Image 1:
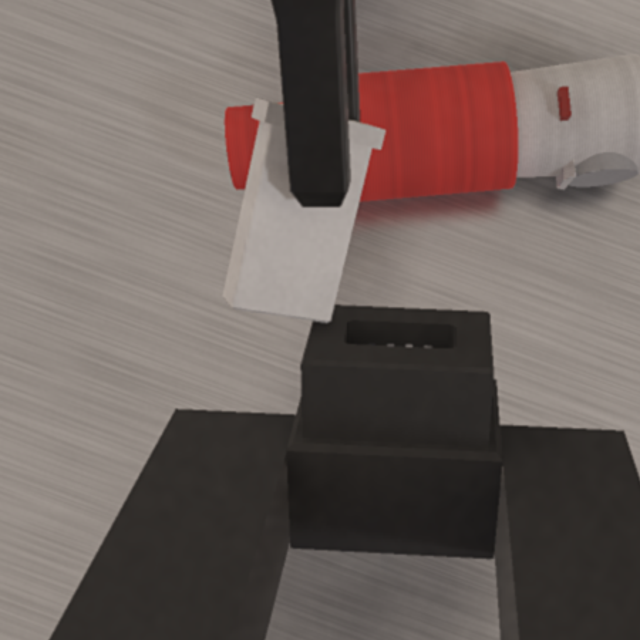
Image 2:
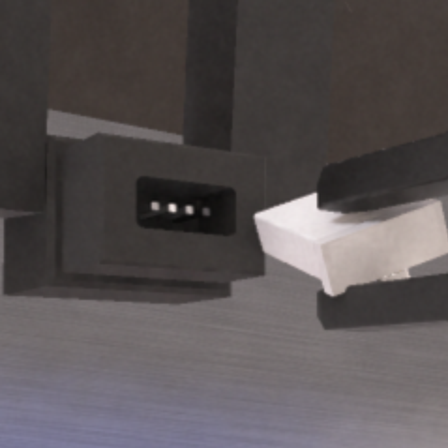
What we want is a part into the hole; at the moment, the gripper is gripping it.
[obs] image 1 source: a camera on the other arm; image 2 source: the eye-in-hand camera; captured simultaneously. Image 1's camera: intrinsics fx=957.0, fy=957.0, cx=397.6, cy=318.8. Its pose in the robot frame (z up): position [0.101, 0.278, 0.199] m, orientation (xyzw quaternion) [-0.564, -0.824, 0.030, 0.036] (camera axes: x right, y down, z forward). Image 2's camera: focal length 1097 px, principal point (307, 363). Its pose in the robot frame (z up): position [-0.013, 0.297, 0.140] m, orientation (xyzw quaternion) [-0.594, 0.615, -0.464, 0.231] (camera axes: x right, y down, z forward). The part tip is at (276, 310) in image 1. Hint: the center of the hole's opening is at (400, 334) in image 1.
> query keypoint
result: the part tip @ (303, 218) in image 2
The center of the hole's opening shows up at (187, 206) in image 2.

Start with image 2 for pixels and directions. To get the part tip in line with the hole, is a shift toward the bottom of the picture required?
no
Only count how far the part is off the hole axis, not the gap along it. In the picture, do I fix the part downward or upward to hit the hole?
Fix it upward in the picture.
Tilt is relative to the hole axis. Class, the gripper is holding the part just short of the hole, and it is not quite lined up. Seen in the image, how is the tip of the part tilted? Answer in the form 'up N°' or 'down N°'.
up 12°
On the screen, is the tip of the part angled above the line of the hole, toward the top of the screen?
Yes
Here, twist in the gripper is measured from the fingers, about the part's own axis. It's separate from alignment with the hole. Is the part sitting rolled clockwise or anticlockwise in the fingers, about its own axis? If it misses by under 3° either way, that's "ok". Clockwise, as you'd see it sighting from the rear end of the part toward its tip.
anticlockwise
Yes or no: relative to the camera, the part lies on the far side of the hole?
Yes
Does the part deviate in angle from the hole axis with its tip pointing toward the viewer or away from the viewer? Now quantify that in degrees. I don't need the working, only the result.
away, 17°
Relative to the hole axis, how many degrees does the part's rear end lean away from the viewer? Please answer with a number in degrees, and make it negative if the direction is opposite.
-17
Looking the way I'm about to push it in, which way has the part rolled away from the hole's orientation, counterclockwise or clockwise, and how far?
Counterclockwise, 24°.
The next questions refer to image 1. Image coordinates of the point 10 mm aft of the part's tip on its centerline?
(297, 219)
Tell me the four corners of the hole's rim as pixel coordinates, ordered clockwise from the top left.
(347, 319), (455, 324), (455, 349), (342, 343)
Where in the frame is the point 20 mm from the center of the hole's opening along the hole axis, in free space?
(405, 153)
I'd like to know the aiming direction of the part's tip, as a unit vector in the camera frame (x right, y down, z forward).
[-0.24, 0.95, 0.21]
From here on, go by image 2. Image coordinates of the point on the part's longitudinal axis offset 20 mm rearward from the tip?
(382, 246)
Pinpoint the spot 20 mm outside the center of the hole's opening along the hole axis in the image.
(296, 175)
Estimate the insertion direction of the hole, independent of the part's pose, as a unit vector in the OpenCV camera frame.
[-0.57, 0.02, 0.82]
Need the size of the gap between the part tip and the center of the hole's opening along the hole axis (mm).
2 mm
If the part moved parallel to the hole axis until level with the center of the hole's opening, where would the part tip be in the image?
(293, 220)
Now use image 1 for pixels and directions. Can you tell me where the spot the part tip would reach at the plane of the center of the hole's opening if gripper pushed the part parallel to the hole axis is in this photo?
(276, 327)
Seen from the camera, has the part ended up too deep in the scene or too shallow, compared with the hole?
Too deep
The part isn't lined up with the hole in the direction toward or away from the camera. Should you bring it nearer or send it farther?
Nearer
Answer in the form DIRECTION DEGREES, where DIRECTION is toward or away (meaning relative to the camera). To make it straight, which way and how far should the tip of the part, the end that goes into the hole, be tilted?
away 15
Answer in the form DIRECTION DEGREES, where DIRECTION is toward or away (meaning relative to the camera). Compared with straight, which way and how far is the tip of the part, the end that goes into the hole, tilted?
toward 15
